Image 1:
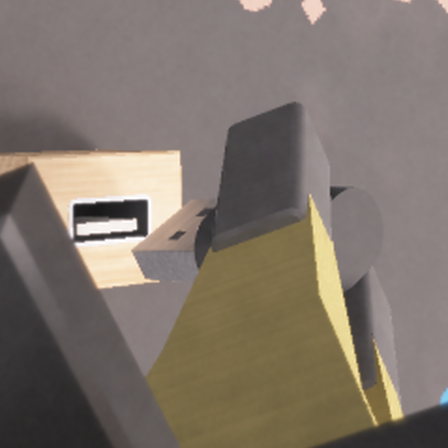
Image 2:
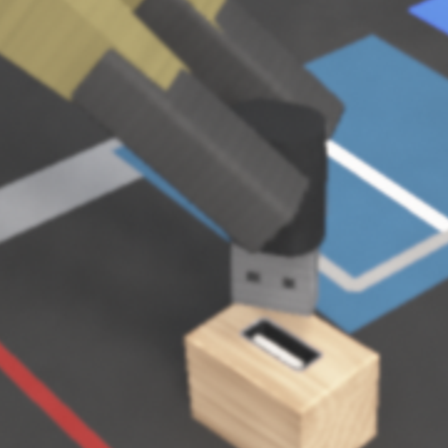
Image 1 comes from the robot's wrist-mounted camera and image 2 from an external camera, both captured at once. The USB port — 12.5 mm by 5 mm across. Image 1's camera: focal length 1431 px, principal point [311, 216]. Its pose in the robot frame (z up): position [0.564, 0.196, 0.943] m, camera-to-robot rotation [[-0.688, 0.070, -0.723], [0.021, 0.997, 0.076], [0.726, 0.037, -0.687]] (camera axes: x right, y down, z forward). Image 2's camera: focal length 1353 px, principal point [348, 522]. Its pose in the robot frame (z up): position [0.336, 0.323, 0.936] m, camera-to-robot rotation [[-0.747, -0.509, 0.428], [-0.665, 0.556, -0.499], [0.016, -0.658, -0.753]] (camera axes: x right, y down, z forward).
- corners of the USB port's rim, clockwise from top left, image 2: [241, 333], [263, 318], [322, 355], [299, 371]
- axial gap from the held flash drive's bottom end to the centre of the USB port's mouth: 10.0 mm
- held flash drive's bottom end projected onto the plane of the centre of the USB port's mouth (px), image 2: [276, 353]
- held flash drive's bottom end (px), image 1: [168, 238]

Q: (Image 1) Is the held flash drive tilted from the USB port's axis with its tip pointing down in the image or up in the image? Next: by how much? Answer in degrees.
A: down, 2 degrees

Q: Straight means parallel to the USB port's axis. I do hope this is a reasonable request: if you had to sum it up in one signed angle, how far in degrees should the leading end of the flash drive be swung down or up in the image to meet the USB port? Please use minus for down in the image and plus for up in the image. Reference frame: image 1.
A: +2°

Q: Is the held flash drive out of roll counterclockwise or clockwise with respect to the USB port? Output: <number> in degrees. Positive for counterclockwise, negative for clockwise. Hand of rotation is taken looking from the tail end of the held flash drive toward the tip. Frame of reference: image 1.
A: +29

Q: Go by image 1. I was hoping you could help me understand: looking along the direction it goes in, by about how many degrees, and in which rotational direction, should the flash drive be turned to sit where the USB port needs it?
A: 29° clockwise
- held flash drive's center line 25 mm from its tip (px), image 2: [275, 153]
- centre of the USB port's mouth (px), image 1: [111, 220]
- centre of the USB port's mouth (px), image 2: [281, 344]
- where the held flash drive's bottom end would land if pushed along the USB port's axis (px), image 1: [117, 235]
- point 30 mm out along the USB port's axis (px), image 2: [276, 179]
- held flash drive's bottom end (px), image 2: [275, 302]
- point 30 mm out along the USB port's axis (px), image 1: [275, 230]
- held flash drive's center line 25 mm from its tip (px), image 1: [312, 240]
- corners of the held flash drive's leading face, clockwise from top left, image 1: [129, 250], [191, 198], [205, 228], [144, 280]

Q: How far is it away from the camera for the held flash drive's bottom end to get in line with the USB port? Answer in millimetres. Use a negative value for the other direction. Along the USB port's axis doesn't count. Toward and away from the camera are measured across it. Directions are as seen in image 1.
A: -1.2

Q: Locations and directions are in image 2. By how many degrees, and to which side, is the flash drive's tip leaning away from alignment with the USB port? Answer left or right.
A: 2 degrees, left
